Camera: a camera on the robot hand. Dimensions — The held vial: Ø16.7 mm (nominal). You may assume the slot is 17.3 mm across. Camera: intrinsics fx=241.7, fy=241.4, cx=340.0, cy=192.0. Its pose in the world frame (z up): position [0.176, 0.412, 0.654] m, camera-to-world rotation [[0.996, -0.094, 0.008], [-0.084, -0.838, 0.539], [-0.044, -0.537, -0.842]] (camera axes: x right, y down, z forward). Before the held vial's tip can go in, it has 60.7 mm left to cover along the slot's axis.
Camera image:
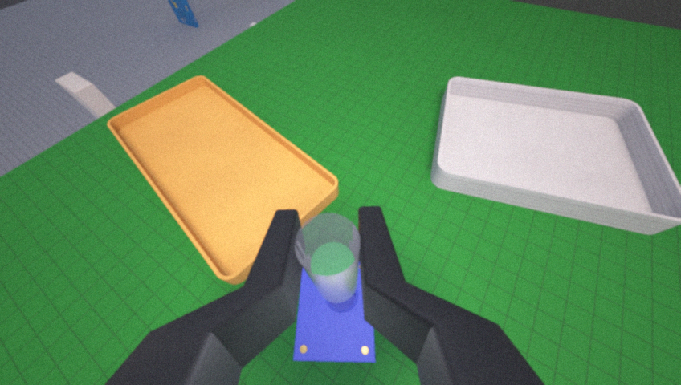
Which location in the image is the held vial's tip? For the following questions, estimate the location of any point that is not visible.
x=337, y=281
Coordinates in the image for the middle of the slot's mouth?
x=341, y=294
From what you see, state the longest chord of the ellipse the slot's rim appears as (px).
29
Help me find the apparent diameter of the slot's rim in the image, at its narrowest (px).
27
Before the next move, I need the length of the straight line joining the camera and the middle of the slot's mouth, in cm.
16.5 cm
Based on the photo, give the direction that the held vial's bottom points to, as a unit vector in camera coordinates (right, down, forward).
[0.04, 0.54, 0.84]
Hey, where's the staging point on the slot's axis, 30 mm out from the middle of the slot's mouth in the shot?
x=339, y=283
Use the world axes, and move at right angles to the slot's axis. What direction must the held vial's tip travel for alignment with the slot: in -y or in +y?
+y
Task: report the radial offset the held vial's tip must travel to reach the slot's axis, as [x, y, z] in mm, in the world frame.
[-0.1, 5.4, 0.0]
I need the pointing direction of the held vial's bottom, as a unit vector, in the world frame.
[0.00, 0.00, -1.00]
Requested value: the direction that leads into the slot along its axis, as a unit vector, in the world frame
[0.00, 0.00, -1.00]
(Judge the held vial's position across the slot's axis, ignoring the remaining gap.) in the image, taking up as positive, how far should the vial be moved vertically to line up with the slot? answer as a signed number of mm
+5.4 mm
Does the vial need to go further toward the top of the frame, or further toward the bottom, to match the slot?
Further toward the top
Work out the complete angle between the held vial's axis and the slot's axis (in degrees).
0
